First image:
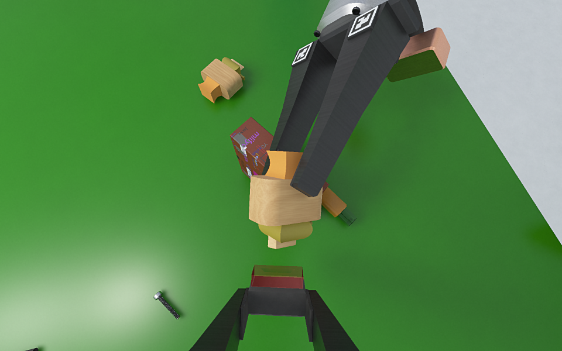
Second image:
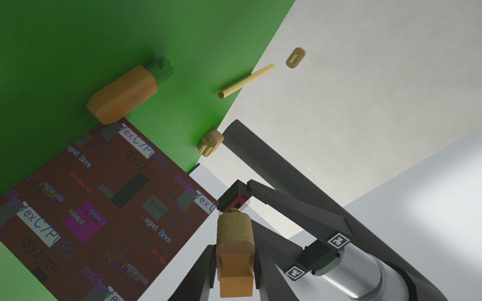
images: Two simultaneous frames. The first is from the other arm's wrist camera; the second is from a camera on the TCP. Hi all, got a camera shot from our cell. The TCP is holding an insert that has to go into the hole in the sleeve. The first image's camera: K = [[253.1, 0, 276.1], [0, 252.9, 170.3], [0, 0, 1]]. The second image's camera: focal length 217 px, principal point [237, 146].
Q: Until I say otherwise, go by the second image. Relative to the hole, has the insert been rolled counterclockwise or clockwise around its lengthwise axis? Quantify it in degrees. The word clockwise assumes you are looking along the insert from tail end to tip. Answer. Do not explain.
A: counterclockwise, 38 deg
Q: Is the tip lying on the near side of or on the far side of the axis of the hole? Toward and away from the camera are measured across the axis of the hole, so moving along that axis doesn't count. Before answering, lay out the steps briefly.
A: The second image: tip at [233, 217], hole at [234, 209]
The first image: tip at [283, 245], hole at [277, 270]
Let g be the gap along the axis, d the offset away from the second image's camera, and s the offset to the right in the second image
s ≈ -0.8 mm
In the second image it looks 6.1 mm out along the axis: 0.7 g + 0.72 d = 6.1
In the first image it looks 14.0 mm out along the axis: 0.91 g - 0.25 d - 0.34 s = 14.0
Solving: g = 13.7 mm, d = -4.9 mm
So: near side
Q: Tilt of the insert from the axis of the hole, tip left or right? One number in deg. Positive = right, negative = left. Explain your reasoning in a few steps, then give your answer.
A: Tip at [233, 217]
50 mm back along its center line: [235, 276]
If it were straight, that would be at [233, 277]
The difference has a component of 2.3 px right
At about 1.6 px/mm, that's 2.3 / 1.6 = 1.4 mm
Its tail end leans asin(1.4 / 50) = 2° that way, so its tip points left
So: -2
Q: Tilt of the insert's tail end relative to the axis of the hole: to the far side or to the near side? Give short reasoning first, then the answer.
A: If it were straight, the insert would be seen about 46° from end-on
It's seen about 44° from end-on
Its tail end leans 46 - 44 = 2° to the near side, so its tip points to the far side
So: near side
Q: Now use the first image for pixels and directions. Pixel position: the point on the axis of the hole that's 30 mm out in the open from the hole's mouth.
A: [278, 220]
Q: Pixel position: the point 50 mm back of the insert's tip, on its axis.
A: [288, 163]
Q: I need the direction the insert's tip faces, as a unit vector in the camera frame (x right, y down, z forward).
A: [-0.06, 1.00, 0.07]
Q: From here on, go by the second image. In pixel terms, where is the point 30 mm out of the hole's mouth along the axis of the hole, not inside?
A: [234, 237]
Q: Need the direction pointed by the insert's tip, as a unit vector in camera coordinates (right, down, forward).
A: [-0.05, -0.44, 0.90]
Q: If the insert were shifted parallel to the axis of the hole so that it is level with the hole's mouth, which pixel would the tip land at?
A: [233, 205]
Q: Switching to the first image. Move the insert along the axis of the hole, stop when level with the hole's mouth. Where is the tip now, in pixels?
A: [283, 267]
